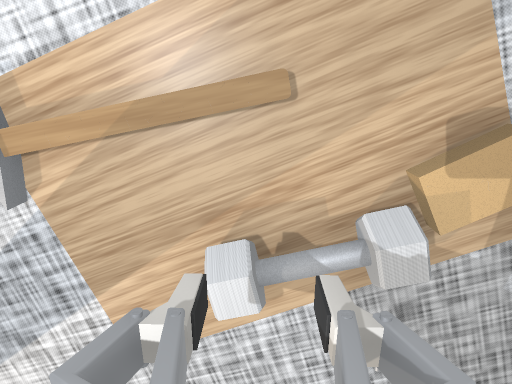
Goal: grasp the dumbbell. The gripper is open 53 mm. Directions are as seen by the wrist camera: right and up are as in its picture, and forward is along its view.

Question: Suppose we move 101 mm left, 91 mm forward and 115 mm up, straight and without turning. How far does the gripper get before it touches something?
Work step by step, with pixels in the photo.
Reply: Path of the gripper's tip: (260, 291) to (128, 107)
Height above the table: 154 mm to 34 mm
Nothing is in the way.
Answer: All the way
